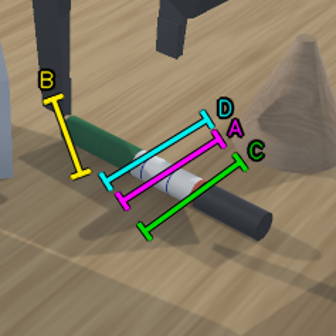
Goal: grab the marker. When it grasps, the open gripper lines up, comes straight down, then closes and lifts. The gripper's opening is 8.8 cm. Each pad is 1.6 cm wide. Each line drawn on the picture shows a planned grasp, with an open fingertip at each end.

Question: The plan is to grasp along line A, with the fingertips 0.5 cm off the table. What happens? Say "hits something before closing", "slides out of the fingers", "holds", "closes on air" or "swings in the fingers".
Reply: holds
